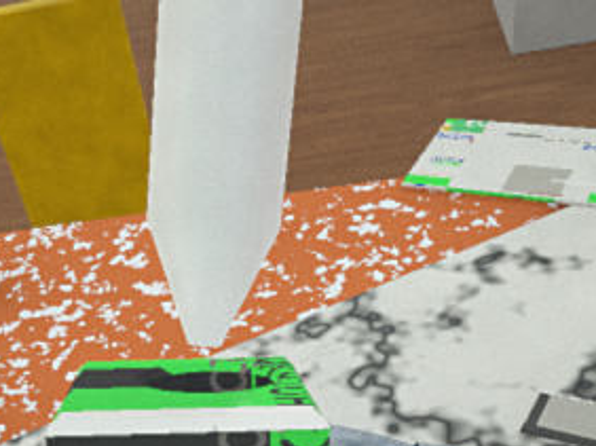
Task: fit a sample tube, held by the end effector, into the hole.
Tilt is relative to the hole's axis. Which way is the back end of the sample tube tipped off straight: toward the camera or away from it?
The back end is tipped away from the camera.
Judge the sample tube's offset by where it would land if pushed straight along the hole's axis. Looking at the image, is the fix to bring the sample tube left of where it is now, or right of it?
The fix is to bring it right.
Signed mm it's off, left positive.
0.8 mm
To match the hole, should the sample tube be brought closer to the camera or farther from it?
Farther
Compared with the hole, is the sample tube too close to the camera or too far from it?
Too close
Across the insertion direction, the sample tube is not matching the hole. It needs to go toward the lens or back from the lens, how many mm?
Back from the lens, 8.6 mm.
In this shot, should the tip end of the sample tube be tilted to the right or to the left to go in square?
It should be tilted to the right.
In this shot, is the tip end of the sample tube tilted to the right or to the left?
It's tilted to the left.
